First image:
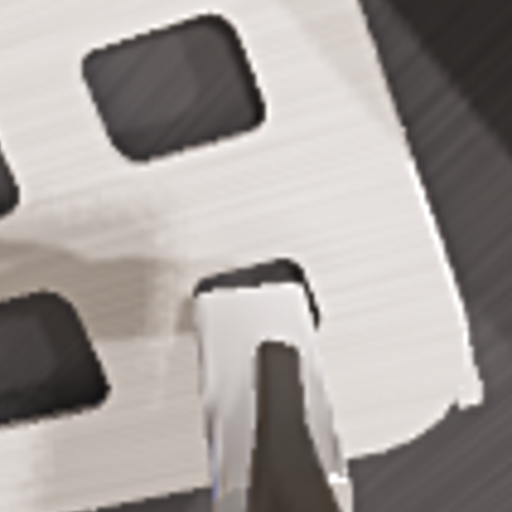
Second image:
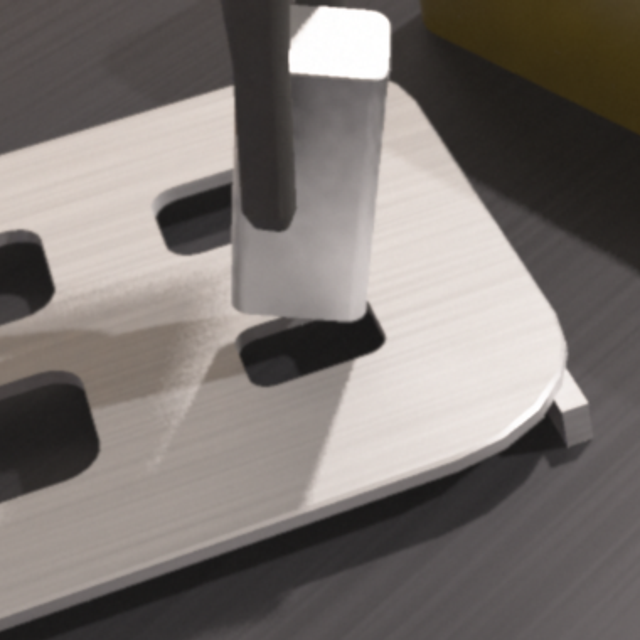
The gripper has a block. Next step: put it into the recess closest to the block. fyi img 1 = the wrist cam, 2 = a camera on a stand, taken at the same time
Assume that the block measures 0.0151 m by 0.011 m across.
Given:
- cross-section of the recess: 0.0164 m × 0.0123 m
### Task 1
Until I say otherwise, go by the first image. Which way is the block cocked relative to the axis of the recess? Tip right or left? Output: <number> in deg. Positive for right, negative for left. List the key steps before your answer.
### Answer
Tip at (250, 319)
10 mm back along its center line: (258, 369)
If it were straight, that would be at (237, 360)
The difference has a component of 23.2 px right
At about 7.9 px/mm, that's 23.2 / 7.9 = 2.9 mm
Its rear end leans asin(2.9 / 10) = 17° that way, so its tip points left
=> -17

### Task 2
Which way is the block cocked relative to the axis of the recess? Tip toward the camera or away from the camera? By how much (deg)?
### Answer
Toward, 4 degrees

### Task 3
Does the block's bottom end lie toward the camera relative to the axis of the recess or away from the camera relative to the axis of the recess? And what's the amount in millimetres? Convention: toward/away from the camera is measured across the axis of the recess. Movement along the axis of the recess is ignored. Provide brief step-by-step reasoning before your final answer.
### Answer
The first image: tip at (250, 319), recess at (257, 305)
The second image: tip at (299, 284), recess at (309, 340)
Let g be the gap along the axis, d the offset away from the first image's camera, and s the offset to the right in the first image
s ≈ -0.4 mm
In the first image it looks 2.0 mm out along the axis: 0.53 g + 0.85 d = 2.0
In the second image it looks 6.4 mm out along the axis: 0.81 g - 0.52 d - 0.29 s = 6.4
Solving: g = 6.6 mm, d = -1.8 mm
=> Toward, 1.8 mm

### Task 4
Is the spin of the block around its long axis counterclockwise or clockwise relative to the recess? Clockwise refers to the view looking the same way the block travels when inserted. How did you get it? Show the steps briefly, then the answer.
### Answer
Across its tip, its midline runs from (193, 325) to (305, 313)
Matched to the recess, that would run from (197, 338) to (302, 299)
So it's rolled about 18° clockwise
=> Clockwise

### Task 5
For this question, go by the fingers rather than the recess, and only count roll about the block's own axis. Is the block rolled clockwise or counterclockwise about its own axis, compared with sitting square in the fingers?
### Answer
Counterclockwise

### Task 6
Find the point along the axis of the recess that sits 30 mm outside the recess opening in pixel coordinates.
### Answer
(217, 435)

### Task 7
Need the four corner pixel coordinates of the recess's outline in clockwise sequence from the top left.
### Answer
(187, 281), (297, 253), (326, 329), (218, 355)

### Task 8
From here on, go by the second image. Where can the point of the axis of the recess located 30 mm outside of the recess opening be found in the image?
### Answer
(249, 116)

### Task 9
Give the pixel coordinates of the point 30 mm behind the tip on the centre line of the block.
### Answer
(312, 75)

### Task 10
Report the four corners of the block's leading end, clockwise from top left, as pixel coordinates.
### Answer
(235, 245), (367, 254), (365, 323), (229, 314)

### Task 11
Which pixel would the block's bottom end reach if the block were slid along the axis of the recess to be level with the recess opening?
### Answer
(312, 330)

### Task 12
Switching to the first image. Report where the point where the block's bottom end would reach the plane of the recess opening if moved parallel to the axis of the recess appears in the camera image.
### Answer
(257, 294)

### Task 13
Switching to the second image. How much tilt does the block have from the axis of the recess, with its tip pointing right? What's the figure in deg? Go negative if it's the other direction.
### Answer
-13

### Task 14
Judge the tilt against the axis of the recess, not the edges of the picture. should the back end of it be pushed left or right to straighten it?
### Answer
left
